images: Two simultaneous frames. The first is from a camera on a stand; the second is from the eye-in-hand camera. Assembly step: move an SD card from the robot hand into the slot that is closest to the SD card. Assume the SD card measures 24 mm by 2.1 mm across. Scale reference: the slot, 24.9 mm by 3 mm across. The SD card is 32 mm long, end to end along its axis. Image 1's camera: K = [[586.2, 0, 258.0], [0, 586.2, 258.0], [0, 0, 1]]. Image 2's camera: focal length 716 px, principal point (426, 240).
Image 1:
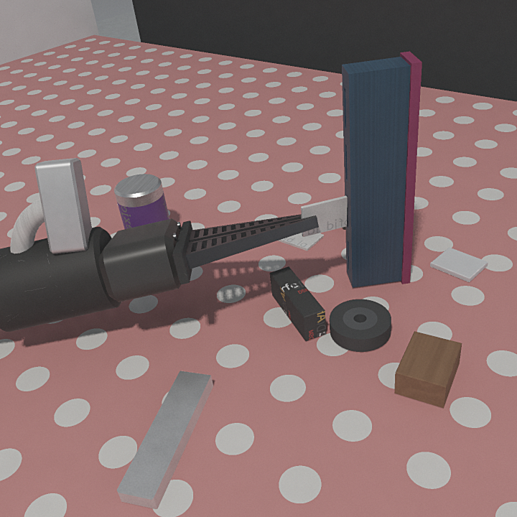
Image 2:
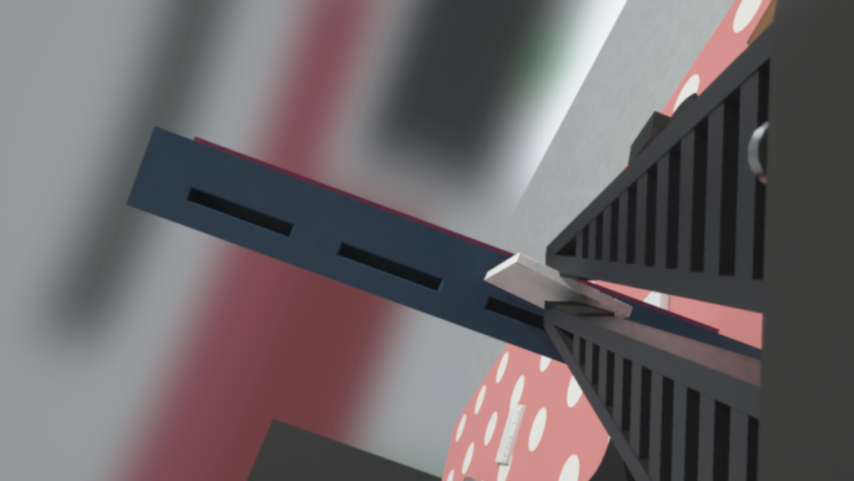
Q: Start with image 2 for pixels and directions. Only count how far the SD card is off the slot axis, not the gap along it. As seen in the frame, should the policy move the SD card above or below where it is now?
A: Below
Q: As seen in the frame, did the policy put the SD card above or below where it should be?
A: Above
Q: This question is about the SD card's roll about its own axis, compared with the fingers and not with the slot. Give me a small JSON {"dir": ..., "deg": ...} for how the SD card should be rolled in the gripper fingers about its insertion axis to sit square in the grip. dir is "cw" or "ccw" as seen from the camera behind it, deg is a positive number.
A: {"dir": "ccw", "deg": 25}
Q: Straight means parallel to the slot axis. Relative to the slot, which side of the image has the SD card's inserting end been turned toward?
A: Left
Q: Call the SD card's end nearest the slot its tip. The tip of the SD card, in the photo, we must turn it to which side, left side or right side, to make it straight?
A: right
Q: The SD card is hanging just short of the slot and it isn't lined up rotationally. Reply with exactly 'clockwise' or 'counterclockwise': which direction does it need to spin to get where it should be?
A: counterclockwise
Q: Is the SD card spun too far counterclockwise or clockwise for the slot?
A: Clockwise
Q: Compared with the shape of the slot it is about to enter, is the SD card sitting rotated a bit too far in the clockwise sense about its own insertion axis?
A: Yes
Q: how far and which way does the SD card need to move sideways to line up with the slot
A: 1.5 mm right
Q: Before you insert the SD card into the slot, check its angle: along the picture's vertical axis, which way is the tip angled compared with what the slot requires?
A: Down
